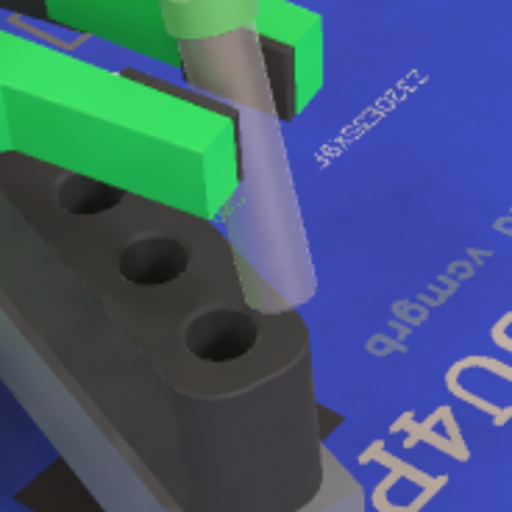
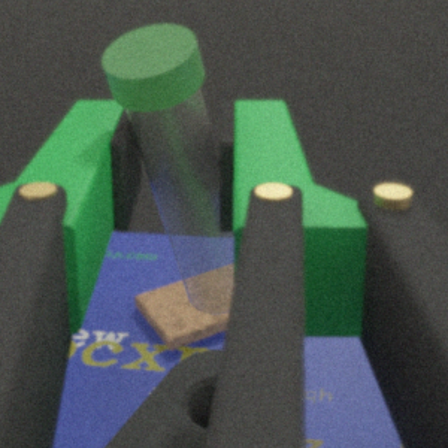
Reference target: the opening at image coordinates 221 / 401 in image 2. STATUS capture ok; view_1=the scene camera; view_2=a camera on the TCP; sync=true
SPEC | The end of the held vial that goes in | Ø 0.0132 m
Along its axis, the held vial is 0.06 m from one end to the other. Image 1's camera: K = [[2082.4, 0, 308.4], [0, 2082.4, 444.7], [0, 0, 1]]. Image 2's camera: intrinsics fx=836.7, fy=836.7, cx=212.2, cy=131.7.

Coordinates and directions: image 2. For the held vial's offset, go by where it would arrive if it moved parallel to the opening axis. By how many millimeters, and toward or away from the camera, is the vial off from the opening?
15.0 mm away from the camera.
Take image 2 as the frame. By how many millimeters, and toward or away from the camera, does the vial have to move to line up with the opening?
15.0 mm toward the camera.
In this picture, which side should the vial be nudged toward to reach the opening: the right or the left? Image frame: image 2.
It should be nudged toward the left.
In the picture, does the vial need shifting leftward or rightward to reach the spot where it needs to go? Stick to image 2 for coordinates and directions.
It needs shifting leftward.
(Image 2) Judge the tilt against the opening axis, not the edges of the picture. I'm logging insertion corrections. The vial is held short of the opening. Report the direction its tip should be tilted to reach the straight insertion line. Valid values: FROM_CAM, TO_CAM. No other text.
TO_CAM
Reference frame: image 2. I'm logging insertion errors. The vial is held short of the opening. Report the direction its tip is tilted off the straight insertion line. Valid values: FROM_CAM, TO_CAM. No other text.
FROM_CAM
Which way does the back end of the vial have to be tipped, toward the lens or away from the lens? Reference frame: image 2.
Away from the lens
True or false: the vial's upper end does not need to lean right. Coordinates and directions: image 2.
false
